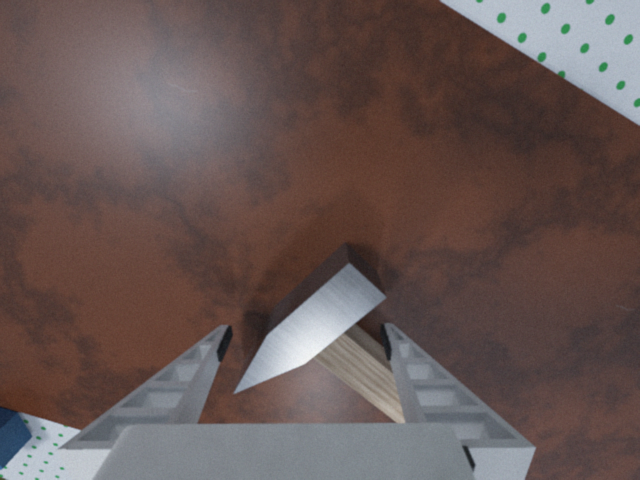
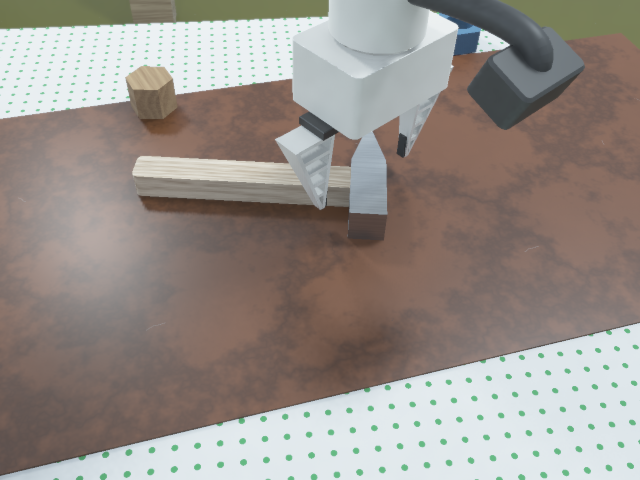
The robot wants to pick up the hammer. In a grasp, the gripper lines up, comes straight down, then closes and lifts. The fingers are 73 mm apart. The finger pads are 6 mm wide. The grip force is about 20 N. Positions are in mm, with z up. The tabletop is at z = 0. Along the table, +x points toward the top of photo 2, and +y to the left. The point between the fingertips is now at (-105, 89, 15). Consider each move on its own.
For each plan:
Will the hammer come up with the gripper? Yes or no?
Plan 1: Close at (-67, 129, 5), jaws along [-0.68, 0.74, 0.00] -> No
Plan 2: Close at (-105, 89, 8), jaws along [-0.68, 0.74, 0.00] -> Yes
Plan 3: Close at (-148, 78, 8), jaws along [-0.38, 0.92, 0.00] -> No
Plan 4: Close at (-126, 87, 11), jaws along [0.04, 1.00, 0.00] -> Yes
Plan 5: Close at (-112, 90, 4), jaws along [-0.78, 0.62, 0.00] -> Yes
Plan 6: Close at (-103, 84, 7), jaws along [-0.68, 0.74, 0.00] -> Yes
